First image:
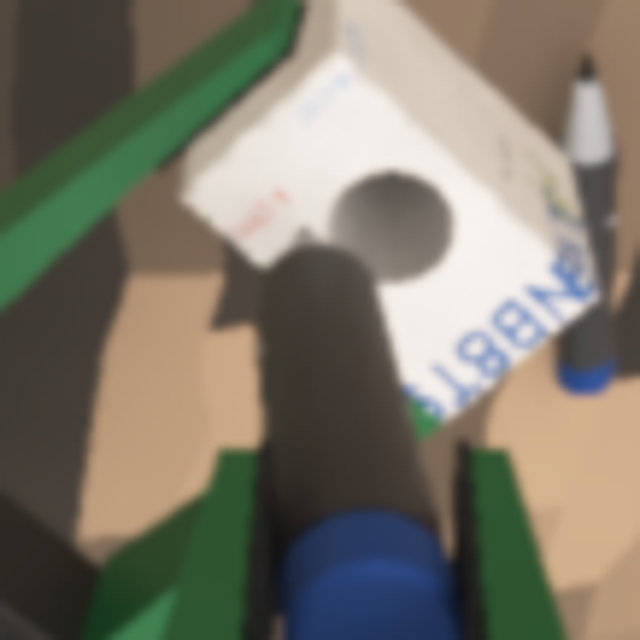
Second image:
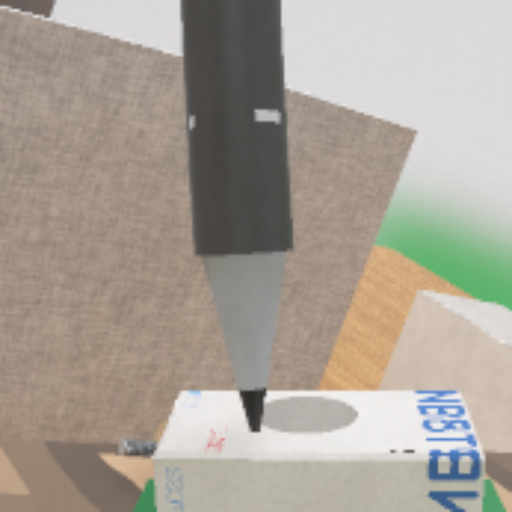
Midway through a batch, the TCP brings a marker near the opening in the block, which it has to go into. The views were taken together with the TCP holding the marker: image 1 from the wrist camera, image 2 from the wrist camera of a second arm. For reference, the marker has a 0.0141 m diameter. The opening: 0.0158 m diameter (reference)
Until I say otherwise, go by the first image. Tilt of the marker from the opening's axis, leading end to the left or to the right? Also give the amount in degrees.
4 degrees left
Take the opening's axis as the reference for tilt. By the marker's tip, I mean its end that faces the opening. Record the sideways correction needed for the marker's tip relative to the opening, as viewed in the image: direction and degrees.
Right, 4°
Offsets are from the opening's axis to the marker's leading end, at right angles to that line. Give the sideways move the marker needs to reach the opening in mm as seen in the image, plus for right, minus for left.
+10.5 mm
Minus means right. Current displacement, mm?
10.5 mm
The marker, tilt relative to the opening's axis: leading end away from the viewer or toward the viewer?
away
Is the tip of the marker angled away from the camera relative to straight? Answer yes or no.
yes
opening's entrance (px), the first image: (391, 228)
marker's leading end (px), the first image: (304, 232)
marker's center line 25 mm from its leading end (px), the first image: (316, 301)
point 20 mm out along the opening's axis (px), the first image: (393, 307)
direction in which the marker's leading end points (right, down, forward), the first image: [-0.10, -0.34, 0.94]
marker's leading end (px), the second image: (255, 431)
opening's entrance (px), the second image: (305, 414)
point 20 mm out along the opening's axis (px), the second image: (305, 285)
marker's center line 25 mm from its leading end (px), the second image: (244, 257)
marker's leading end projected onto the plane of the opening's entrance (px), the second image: (255, 433)
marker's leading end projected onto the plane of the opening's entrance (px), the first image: (304, 231)
